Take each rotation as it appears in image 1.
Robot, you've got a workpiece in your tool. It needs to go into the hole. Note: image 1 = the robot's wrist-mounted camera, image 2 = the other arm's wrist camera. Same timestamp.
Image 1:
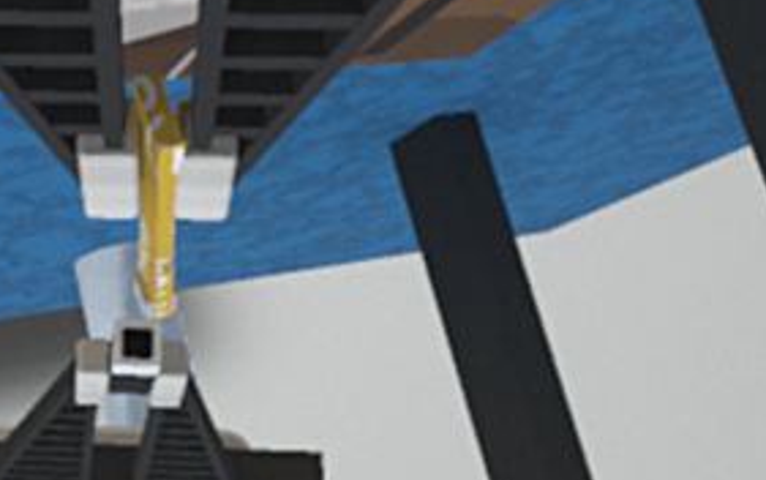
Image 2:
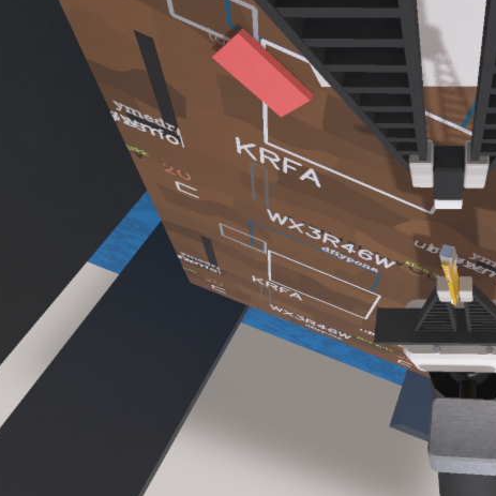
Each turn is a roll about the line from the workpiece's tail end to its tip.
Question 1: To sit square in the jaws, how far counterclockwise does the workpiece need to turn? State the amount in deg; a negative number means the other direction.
-19
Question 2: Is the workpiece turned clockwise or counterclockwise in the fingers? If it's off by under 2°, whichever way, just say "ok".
Counterclockwise
